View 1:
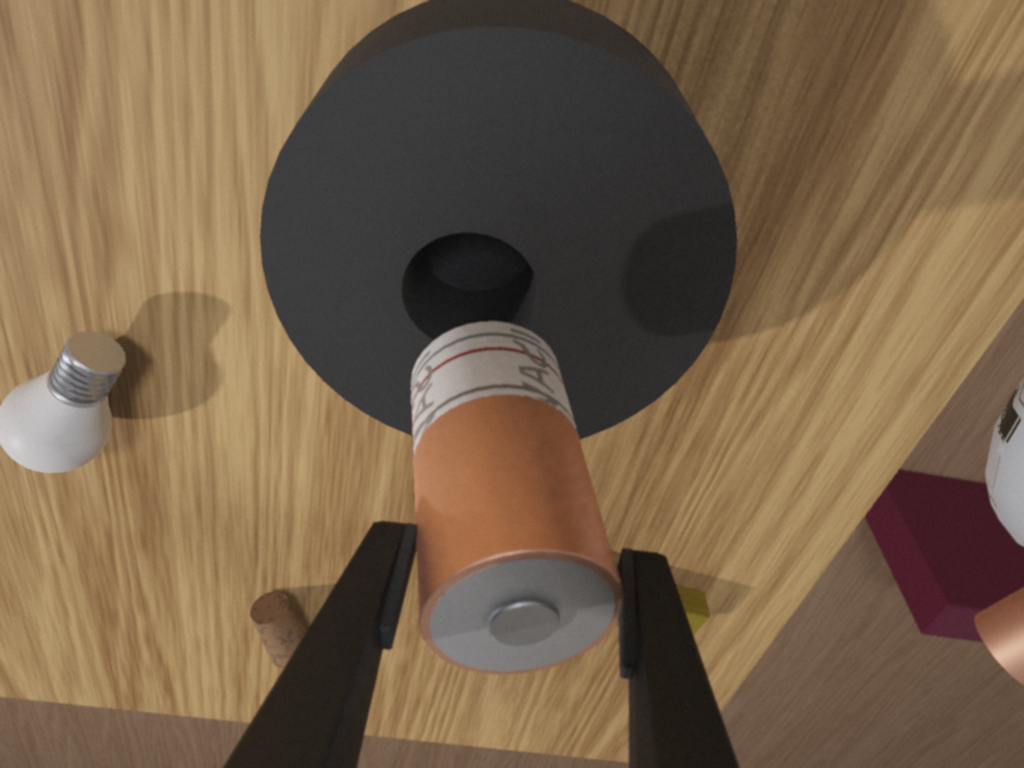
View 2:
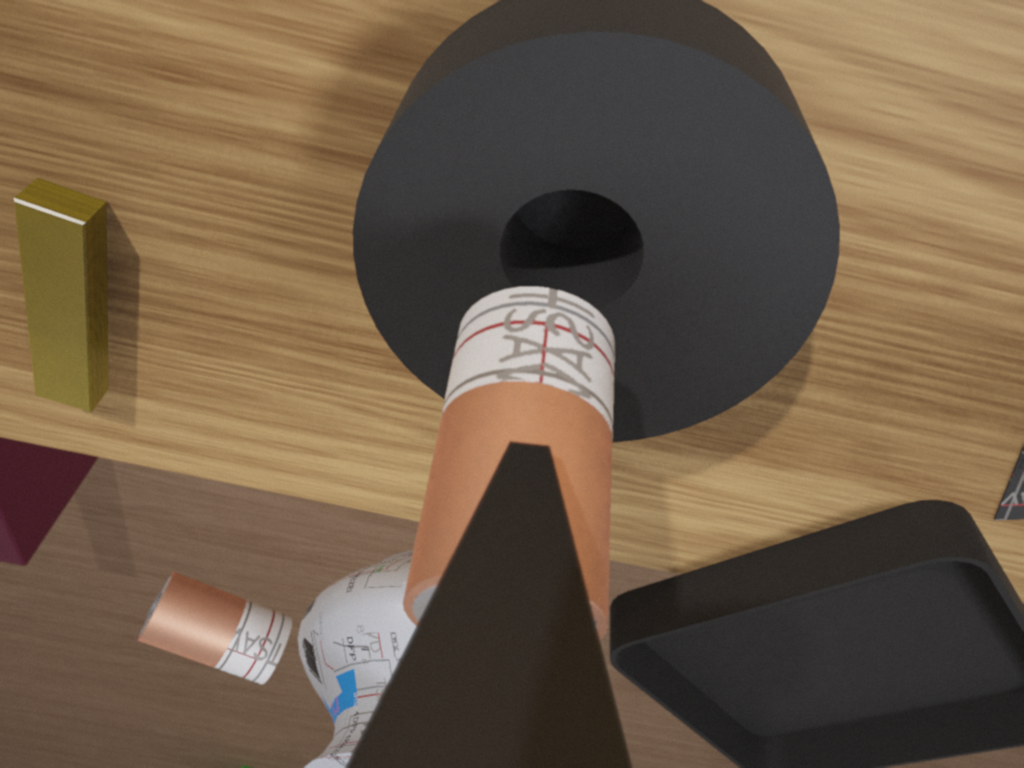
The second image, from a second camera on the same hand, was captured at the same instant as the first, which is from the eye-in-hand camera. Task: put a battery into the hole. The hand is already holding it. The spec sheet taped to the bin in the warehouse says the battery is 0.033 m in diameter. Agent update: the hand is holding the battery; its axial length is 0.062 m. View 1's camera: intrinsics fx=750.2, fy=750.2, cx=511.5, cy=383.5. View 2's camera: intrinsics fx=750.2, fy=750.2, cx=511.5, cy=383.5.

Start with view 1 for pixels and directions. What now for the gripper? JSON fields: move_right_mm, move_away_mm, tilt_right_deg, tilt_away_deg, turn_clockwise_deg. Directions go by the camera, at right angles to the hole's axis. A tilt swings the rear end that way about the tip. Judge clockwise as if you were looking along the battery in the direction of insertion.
{"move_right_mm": -5.1, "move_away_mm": -5.7, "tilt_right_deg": -7, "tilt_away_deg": 0, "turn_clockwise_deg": 0}
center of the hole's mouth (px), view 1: (469,294)
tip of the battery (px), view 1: (485,382)
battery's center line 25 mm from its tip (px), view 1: (498,461)
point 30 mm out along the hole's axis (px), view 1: (463,367)
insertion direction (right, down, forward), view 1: [0.00, -0.62, 0.79]
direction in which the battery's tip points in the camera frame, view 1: [-0.13, -0.62, 0.78]
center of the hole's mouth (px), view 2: (571,255)
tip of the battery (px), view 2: (536,343)
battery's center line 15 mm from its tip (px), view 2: (529,398)
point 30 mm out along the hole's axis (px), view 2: (565,335)
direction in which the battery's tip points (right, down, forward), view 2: [0.10, -0.76, 0.64]
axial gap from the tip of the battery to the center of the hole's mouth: 27.4 mm
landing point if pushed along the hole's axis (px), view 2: (544,270)
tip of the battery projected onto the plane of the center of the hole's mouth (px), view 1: (489,315)
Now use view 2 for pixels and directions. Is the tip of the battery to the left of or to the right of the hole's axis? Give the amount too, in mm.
left, 5.9 mm
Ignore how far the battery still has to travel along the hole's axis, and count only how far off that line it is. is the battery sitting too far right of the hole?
no
